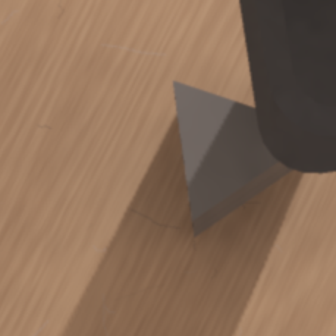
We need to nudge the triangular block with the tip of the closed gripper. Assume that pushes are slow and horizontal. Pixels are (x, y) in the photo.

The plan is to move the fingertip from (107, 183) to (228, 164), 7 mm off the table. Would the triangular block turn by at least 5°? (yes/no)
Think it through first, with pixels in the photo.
In the photo, it goes mostly right.
The center of mass is at (228, 157). Projected to the push's height, it's at (227, 165).
The push's line passes through the center of mass.
Pushing right, through the center of mass, slides it with almost no turn.
Answer: no
